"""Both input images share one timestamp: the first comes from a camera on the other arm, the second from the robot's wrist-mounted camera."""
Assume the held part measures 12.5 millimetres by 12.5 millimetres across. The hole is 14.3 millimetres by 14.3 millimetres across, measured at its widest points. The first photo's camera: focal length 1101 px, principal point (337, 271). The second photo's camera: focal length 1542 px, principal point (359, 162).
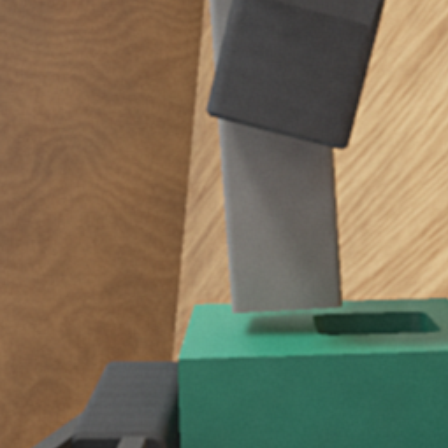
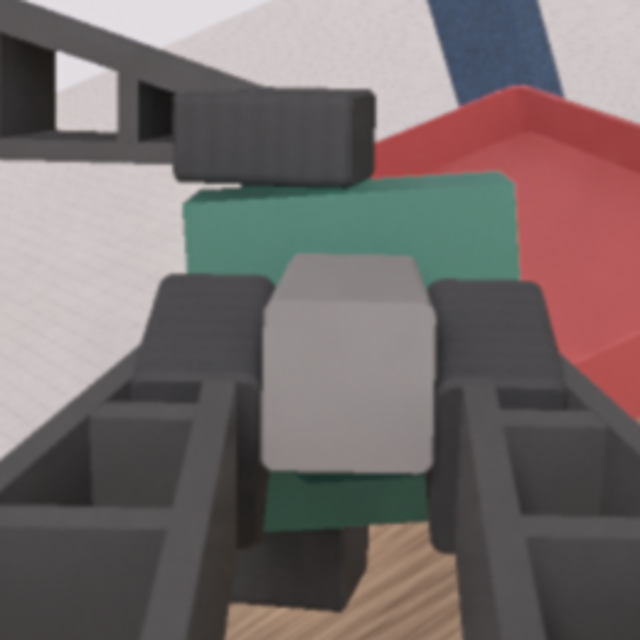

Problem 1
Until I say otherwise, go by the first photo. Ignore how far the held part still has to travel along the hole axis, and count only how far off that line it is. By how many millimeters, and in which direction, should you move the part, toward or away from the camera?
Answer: 0.9 mm away from the camera
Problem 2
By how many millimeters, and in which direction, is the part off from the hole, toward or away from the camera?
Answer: 0.9 mm toward the camera
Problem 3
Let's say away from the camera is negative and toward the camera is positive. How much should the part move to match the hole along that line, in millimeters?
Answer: -0.9 mm
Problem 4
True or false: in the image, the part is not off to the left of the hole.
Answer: False
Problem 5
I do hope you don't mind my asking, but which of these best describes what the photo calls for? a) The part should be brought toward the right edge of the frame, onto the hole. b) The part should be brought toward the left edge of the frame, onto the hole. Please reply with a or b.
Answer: a
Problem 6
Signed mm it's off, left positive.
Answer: 10.1 mm
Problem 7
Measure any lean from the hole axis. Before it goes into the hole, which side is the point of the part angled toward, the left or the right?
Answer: It's angled toward the right.
